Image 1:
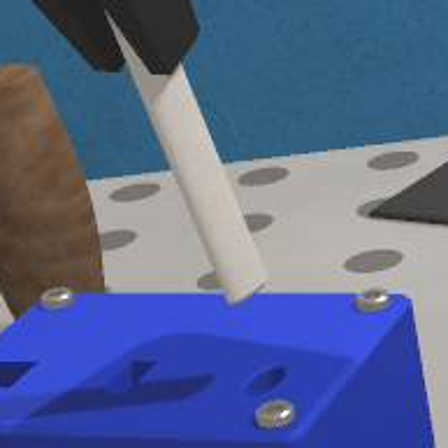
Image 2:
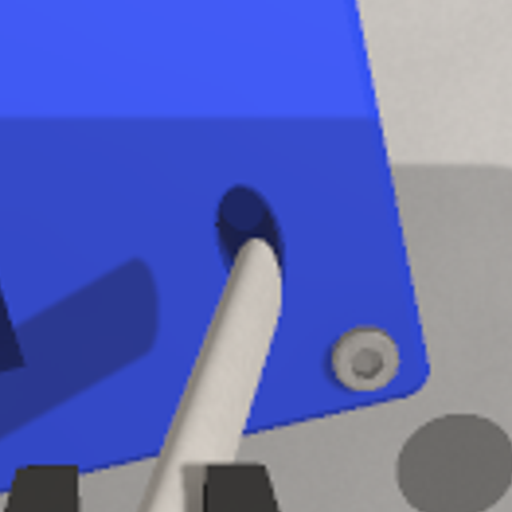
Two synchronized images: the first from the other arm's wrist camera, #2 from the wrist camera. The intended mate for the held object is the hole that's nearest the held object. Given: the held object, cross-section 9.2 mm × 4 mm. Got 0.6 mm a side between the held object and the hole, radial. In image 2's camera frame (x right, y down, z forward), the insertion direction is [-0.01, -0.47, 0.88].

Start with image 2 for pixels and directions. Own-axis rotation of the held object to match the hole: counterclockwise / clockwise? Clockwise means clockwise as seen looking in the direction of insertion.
counterclockwise
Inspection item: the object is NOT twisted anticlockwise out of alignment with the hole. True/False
True
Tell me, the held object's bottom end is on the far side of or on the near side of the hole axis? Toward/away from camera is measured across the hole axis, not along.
near side
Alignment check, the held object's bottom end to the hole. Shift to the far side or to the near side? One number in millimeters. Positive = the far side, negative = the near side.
1.2
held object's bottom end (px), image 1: (249, 293)
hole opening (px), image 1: (264, 379)
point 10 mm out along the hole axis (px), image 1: (251, 320)
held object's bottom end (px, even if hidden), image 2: (256, 290)
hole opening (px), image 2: (249, 245)
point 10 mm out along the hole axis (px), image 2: (256, 286)
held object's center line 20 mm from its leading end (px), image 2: (216, 404)
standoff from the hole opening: 13.9 mm
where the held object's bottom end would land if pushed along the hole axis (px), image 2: (246, 232)
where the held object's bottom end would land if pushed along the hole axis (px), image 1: (267, 376)
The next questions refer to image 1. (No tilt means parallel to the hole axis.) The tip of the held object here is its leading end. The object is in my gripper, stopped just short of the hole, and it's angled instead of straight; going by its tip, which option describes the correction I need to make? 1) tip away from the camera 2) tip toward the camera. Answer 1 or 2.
1
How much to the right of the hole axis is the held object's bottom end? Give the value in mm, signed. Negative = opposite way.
0.6
